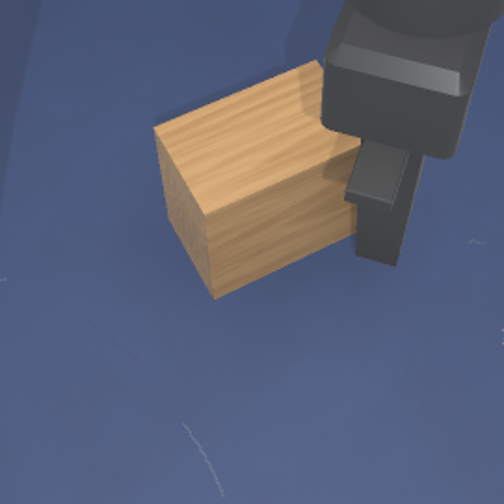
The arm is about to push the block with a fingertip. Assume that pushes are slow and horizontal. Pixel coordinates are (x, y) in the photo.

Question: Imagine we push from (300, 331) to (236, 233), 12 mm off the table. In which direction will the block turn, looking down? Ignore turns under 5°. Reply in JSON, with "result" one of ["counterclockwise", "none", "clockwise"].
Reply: {"result": "clockwise"}
